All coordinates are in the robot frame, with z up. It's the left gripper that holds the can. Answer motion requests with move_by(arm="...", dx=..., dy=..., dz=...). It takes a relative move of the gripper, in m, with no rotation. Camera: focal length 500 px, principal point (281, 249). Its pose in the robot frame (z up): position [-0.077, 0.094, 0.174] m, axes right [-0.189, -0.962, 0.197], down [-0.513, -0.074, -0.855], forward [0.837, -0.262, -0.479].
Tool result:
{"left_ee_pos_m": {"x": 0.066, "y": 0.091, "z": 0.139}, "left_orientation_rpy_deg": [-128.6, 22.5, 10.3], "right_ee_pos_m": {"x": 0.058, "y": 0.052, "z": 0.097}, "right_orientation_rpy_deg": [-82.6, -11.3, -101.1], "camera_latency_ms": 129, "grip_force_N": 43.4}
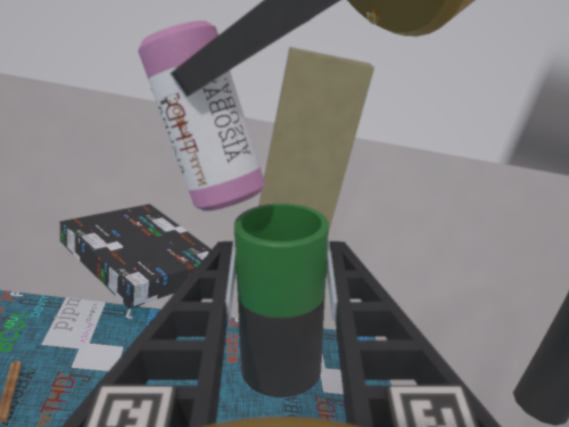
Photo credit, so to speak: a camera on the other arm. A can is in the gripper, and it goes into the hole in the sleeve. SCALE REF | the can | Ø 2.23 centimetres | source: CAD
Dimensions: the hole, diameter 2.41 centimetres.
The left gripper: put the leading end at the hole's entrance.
move_by(arm="left", dx=-0.006, dy=-0.015, dz=-0.003)
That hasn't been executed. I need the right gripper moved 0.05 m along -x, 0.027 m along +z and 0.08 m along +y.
move_by(arm="right", dx=-0.050, dy=0.080, dz=0.027)
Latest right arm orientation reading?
[-82.6, -11.3, -101.1]
